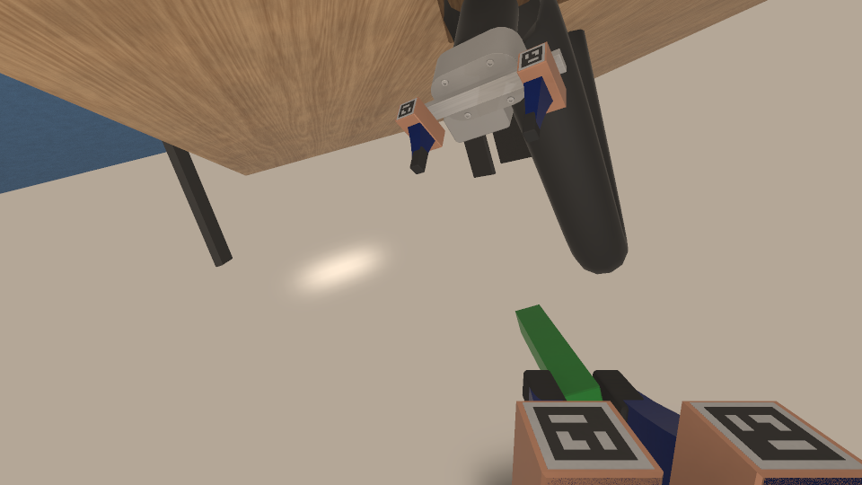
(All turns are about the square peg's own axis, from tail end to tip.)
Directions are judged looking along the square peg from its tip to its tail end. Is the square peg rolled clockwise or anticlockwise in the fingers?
clockwise
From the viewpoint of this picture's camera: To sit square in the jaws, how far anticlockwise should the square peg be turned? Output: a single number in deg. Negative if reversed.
-17
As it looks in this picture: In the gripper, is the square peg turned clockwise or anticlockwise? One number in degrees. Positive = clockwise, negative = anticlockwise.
-17
